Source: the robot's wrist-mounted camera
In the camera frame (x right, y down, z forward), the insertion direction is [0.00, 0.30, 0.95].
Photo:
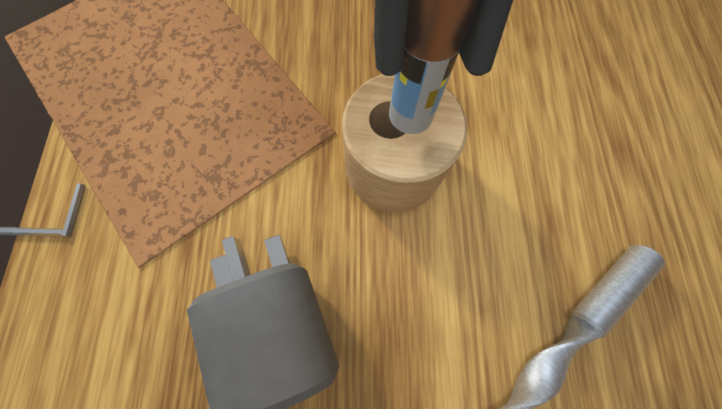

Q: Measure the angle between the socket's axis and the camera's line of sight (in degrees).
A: 32°
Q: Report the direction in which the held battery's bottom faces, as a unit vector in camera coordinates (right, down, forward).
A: [0.00, 0.32, 0.95]
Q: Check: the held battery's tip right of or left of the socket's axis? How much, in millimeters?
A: right, 6 mm
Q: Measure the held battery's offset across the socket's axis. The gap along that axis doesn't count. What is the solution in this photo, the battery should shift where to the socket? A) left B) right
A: A
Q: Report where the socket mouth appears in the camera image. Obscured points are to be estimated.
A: [390, 119]
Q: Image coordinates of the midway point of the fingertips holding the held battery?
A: [427, 55]
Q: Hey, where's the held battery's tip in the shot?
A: [411, 115]
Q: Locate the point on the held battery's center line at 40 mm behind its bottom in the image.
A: [439, 7]
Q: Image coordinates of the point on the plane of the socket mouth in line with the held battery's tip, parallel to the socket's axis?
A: [406, 129]
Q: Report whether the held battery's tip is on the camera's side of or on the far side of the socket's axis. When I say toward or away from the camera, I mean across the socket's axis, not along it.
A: camera's side
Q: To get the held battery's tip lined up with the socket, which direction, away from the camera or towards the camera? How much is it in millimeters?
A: away, 2 mm
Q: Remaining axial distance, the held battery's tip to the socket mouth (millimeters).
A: 9 mm
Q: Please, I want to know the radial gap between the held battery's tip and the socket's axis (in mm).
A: 7 mm
